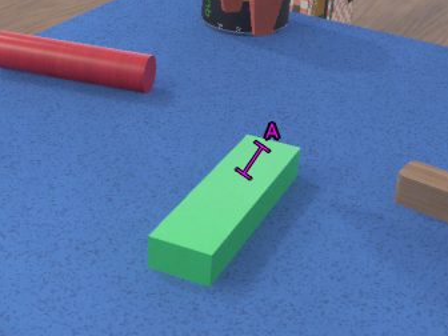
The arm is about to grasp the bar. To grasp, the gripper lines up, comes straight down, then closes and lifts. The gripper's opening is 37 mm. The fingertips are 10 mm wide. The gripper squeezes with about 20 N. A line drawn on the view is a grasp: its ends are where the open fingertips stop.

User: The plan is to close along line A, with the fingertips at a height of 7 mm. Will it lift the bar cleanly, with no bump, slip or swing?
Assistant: No
